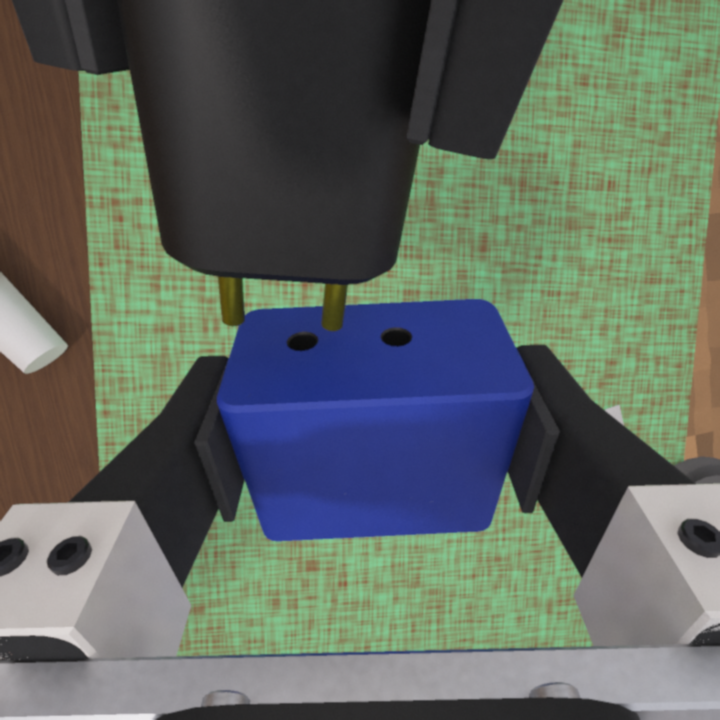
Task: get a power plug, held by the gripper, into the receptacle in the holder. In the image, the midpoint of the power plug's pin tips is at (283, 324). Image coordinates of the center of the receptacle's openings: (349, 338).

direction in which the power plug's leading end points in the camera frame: [-0.13, 0.75, 0.65]
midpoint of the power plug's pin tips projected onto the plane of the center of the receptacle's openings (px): (286, 341)
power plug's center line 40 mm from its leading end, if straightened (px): (240, 85)

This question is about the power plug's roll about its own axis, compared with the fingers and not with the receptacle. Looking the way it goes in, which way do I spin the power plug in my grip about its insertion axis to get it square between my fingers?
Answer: Clockwise

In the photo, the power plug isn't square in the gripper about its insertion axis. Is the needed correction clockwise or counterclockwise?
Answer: Clockwise

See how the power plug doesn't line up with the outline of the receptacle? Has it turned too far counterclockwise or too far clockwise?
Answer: counterclockwise

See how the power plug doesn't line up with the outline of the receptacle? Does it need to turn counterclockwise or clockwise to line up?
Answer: clockwise

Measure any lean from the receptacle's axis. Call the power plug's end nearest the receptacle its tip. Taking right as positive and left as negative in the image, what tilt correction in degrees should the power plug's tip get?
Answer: 9°

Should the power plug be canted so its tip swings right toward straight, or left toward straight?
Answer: Right

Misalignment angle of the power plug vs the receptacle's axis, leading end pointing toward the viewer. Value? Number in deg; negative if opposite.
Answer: -2

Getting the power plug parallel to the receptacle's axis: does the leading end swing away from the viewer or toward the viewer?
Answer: toward

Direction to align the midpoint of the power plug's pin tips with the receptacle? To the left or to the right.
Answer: right
